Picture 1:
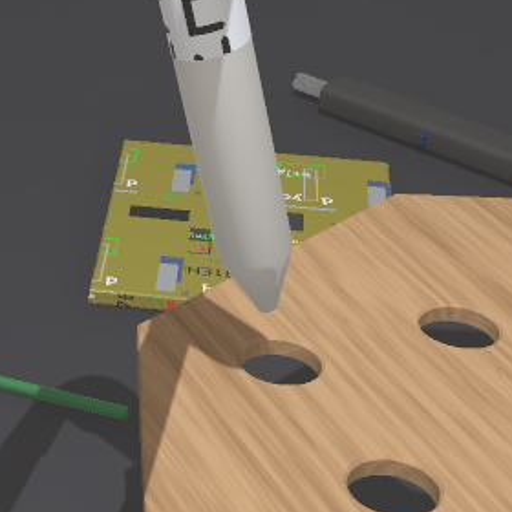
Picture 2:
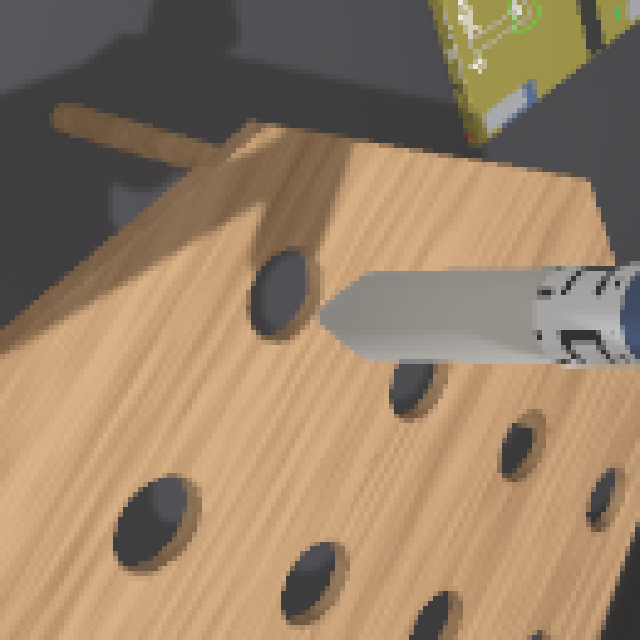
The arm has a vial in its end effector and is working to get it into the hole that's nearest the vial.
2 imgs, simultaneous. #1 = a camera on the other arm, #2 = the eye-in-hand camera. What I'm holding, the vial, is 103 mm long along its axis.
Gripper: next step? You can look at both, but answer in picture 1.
Swing the vial's back end 17.1° to the right, pivoting on its tip. Move the vial 3.7 mm to the right and 5.0 mm further from the camera. Then push it straight in.
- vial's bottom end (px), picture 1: (267, 307)
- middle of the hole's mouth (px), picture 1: (281, 360)
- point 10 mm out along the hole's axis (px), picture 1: (287, 315)
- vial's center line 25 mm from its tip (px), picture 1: (241, 185)
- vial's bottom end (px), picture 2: (326, 316)
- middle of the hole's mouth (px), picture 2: (289, 295)
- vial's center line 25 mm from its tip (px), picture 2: (437, 315)
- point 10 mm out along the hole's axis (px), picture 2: (335, 311)
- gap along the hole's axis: 14.1 mm
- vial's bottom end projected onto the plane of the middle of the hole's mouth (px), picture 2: (259, 293)
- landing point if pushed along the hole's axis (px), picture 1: (259, 371)

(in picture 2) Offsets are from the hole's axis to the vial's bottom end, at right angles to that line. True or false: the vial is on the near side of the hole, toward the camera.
True

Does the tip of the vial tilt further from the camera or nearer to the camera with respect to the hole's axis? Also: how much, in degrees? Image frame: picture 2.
12.5° further

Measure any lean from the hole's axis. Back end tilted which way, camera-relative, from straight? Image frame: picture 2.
Toward the camera.

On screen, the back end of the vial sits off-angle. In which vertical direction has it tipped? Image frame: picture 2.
Up

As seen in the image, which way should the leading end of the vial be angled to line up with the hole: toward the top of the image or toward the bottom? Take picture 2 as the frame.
top
